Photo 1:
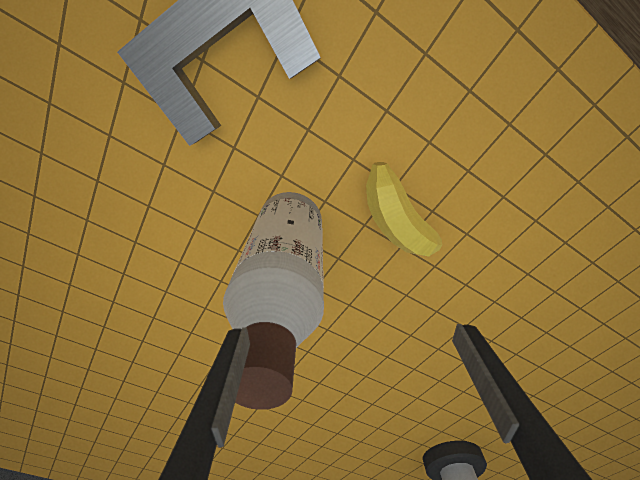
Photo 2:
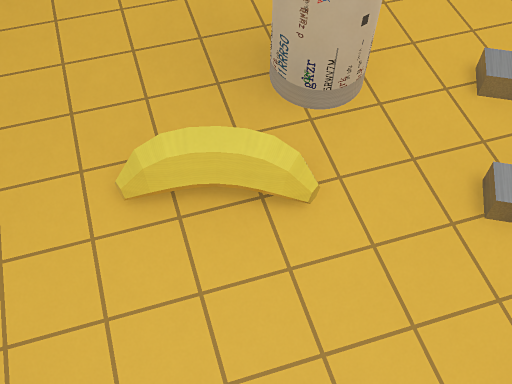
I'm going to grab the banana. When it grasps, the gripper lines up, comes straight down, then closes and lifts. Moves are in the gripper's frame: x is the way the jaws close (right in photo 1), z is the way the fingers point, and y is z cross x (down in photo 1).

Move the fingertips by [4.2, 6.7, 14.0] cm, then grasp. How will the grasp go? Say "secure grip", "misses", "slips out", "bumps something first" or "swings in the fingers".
misses

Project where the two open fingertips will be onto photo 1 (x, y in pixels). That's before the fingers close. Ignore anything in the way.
[338, 267] and [422, 265]

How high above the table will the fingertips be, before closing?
1.6 cm
